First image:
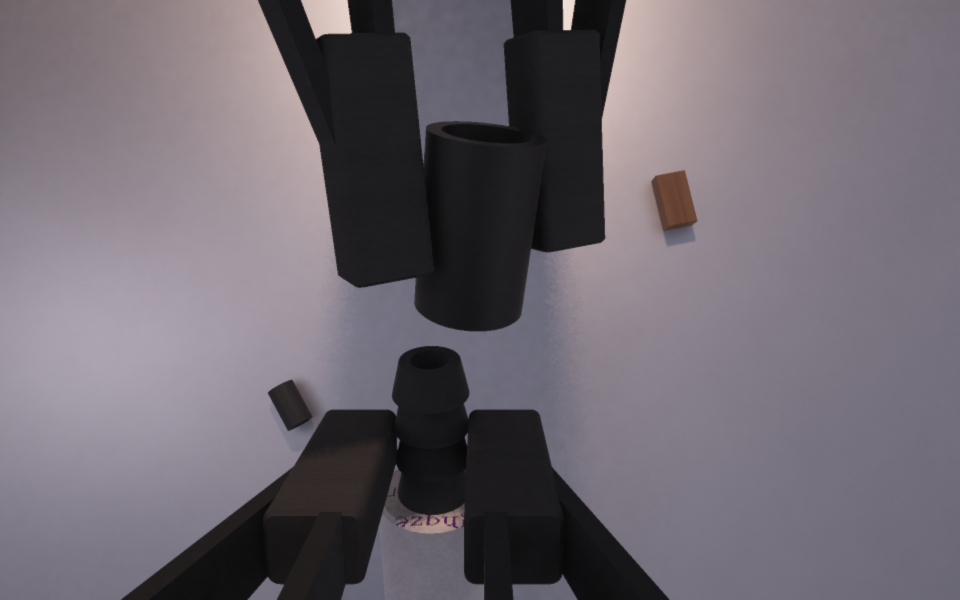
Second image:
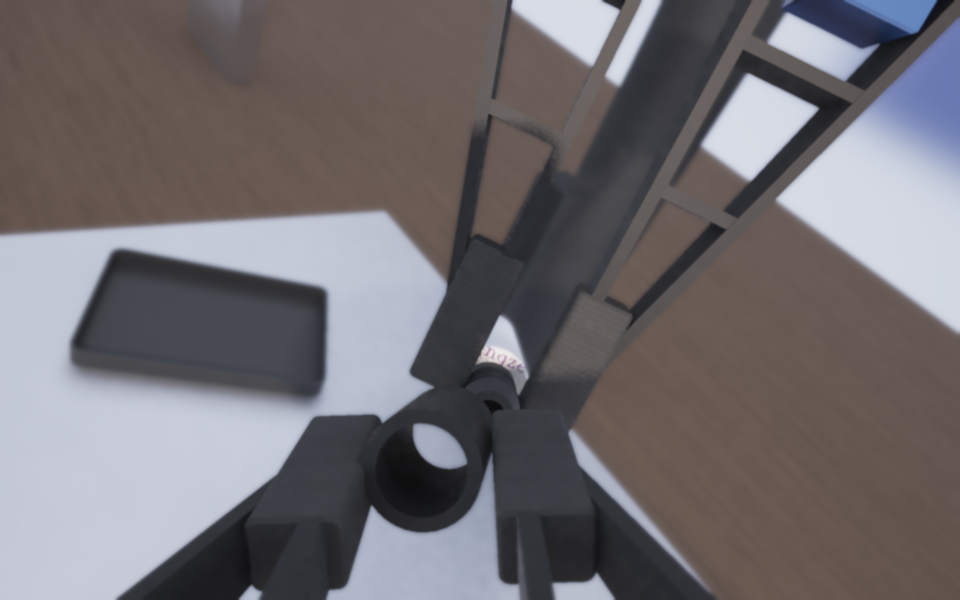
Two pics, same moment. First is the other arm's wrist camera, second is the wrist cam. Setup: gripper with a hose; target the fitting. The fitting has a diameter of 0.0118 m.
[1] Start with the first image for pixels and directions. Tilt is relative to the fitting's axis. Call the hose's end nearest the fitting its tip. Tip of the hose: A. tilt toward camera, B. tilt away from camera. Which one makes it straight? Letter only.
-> A
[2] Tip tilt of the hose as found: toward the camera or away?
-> As found, the tip is tilted 3° away from the camera.
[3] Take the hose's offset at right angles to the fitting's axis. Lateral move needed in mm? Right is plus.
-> -6 mm
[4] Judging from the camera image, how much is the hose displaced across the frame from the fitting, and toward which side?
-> 6 mm toward the right
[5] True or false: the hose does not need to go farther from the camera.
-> True
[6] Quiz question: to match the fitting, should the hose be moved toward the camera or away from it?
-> Toward it
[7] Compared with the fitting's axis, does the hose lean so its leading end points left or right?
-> left
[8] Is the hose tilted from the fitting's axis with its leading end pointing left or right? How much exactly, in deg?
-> left, 6°
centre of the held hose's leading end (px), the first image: (468, 306)
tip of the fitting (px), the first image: (429, 359)
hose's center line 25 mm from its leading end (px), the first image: (486, 139)
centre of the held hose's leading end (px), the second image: (448, 432)
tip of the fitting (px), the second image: (488, 415)
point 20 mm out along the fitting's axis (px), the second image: (488, 449)
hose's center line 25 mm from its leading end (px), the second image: (422, 469)
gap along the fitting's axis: 7 mm
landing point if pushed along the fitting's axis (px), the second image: (450, 422)
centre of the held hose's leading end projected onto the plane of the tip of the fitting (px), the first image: (468, 347)
